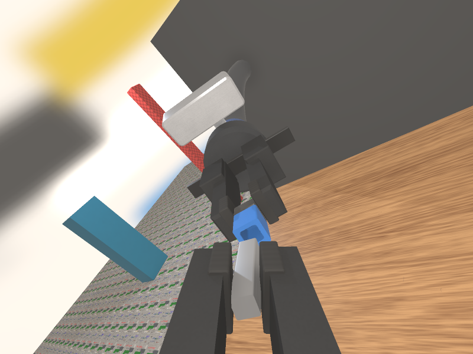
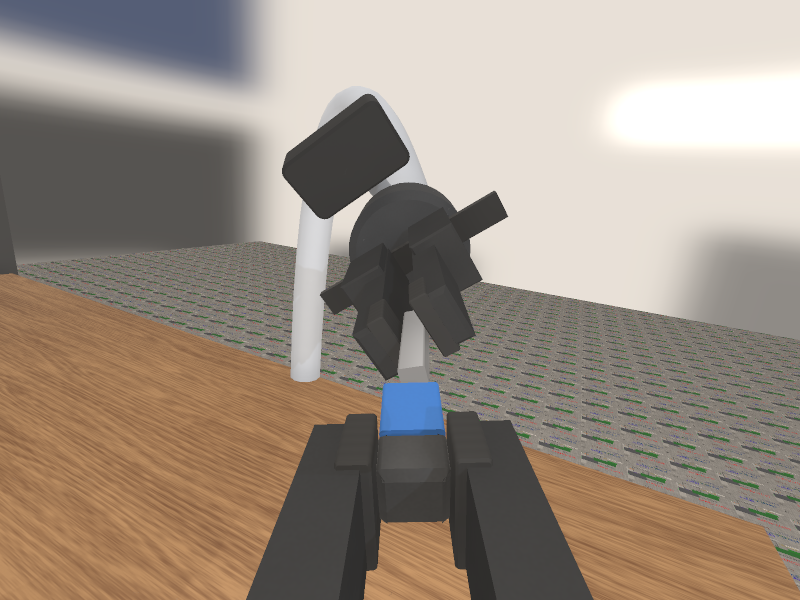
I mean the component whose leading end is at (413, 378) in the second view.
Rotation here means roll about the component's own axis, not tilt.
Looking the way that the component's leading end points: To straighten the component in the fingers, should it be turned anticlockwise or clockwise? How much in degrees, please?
clockwise, 18 degrees
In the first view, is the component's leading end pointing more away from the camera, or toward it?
away
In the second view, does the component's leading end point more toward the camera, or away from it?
toward
